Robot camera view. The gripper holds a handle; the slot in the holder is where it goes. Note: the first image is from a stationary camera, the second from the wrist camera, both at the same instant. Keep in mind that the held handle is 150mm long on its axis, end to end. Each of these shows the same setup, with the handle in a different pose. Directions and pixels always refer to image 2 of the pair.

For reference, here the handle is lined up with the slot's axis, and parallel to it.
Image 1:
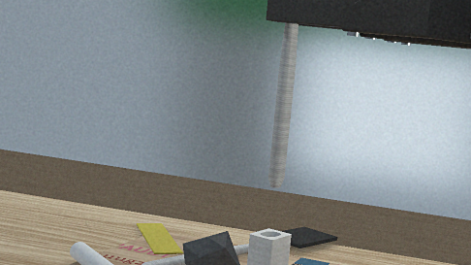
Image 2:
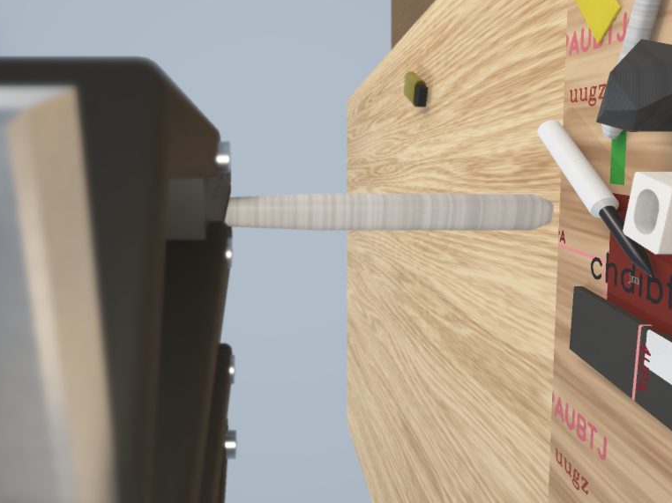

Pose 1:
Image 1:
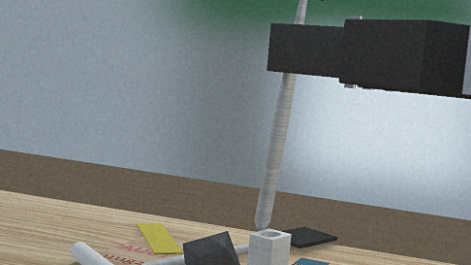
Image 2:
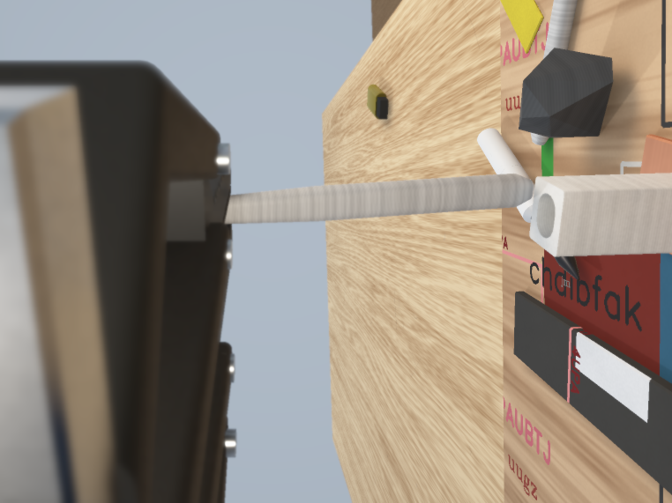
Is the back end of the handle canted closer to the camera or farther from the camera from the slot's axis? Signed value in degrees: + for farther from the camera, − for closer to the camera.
-6
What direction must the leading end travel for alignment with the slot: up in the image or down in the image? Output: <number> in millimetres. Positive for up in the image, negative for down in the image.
-6.6
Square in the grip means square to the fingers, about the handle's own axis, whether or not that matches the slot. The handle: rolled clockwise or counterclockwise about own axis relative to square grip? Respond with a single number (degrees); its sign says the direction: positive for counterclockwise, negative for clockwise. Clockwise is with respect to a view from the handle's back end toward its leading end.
0
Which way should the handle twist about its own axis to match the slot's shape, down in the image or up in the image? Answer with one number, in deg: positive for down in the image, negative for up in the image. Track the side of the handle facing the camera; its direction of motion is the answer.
-2
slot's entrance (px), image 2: [545, 215]
